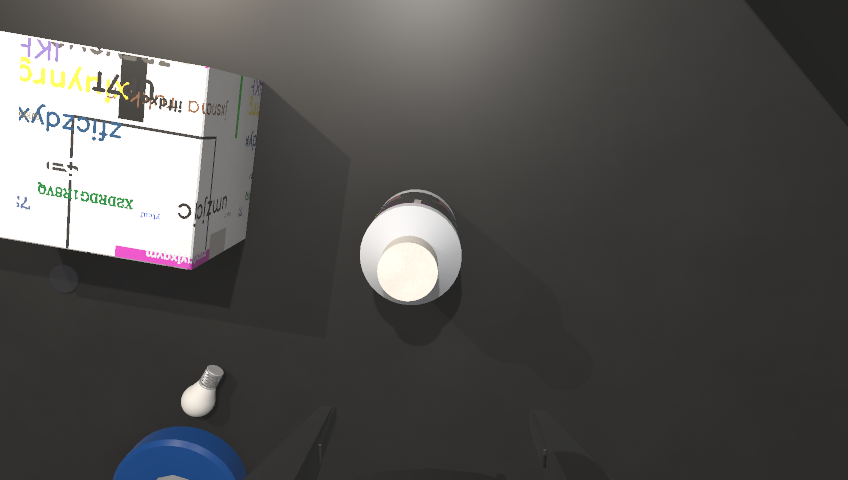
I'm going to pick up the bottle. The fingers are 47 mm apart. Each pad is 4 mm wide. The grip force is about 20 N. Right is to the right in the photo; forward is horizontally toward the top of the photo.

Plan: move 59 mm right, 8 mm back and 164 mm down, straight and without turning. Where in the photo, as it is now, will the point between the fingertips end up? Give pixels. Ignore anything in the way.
[547, 274]

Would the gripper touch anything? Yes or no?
No
